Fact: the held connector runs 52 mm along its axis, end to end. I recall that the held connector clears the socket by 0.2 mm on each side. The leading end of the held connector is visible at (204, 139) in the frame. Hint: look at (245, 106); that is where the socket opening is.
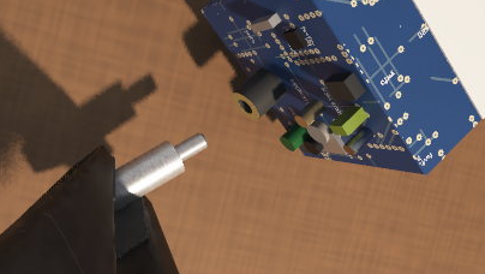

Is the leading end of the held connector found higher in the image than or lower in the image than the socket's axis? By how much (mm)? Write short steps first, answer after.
Tip at (204, 139), socket at (245, 106)
Gap along the axis ≈ 17.2 mm
Pushed straight in, it lands at (242, 103)
Its miss has a component of 4.0 px up in the image
Scale that way ≈ 3.13 px/mm
Offset = 4.0 / 3.13 = 1.3 mm
Answer: Higher, 1.3 mm
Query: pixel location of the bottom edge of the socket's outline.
(251, 113)
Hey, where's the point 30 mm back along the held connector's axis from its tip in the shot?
(122, 186)
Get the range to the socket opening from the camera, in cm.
16.8 cm
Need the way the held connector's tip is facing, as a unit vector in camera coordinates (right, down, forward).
[0.86, -0.49, 0.10]
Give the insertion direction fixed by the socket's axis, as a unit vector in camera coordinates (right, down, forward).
[0.74, -0.66, 0.13]
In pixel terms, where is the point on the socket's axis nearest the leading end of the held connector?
(207, 141)
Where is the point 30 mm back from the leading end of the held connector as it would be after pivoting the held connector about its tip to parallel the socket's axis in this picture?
(135, 203)
